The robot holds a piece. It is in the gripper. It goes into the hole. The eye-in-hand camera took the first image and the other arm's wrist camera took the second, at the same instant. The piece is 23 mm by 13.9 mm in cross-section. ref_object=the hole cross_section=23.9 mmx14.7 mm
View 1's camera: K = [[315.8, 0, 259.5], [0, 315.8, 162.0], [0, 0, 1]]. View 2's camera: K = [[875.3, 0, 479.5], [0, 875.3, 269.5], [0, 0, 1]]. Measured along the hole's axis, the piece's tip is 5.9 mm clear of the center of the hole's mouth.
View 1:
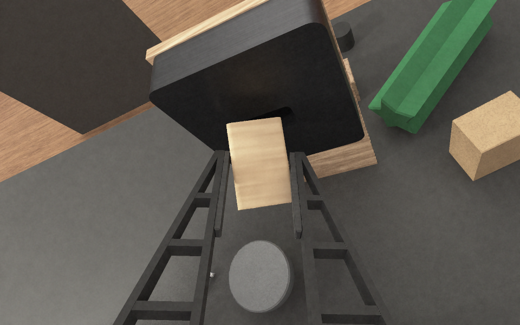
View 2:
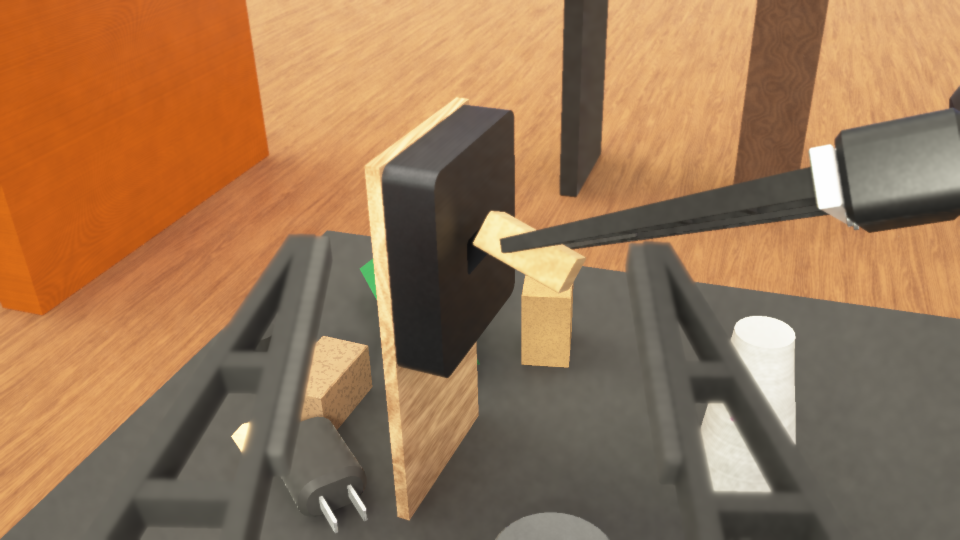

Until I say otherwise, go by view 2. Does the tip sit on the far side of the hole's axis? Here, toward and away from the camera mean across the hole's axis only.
no

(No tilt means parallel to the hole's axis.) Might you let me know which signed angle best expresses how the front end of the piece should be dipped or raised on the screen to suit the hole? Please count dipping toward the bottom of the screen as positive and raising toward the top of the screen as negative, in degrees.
+19°

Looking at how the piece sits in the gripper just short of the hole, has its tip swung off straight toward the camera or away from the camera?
Its tip has swung 6° toward the camera.

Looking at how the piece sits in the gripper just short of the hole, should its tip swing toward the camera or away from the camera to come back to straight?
Its tip should swing 6° away from the camera.

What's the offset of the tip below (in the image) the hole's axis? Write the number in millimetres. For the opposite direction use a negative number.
-6.9

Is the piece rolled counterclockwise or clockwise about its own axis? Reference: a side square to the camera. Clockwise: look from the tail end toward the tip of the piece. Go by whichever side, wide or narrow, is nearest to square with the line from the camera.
counterclockwise

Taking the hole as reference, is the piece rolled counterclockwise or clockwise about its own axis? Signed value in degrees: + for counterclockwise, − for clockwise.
-27

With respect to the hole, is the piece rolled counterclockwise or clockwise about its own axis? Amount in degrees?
27 degrees clockwise
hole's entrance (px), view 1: [270, 122]
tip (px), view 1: [253, 124]
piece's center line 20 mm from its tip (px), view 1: [260, 169]
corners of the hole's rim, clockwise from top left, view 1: [240, 122], [288, 105], [300, 122], [254, 137]
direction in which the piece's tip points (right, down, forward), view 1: [-0.15, -0.98, 0.15]
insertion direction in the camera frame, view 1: [-0.07, -0.88, 0.47]
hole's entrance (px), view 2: [479, 245]
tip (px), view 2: [489, 228]
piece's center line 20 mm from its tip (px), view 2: [536, 254]
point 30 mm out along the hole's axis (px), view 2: [554, 258]
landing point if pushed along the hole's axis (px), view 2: [474, 225]
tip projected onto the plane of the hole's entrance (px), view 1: [252, 113]

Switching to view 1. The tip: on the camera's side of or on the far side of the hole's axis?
camera's side

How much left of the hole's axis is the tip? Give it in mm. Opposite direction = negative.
7.7

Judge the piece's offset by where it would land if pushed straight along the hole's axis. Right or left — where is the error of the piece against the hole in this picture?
Left
